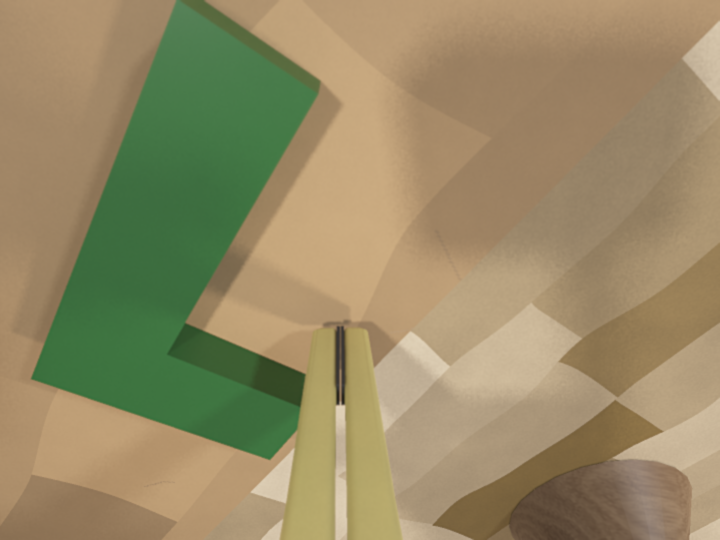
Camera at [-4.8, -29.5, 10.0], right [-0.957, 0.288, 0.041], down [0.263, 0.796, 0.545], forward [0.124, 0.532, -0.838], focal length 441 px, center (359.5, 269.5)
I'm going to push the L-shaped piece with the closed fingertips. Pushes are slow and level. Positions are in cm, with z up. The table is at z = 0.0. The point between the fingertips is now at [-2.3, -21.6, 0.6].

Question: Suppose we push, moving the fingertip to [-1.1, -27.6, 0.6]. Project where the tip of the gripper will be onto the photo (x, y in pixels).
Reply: [198, 148]

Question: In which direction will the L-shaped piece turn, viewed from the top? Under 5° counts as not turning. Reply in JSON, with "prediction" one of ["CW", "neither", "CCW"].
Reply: {"prediction": "CCW"}

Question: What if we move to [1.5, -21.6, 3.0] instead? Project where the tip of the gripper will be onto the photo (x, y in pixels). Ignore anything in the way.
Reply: [194, 440]

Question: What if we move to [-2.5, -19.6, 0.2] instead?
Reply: [368, 373]

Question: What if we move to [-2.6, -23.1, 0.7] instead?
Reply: [336, 295]

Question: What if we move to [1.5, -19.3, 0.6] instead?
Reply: [250, 416]
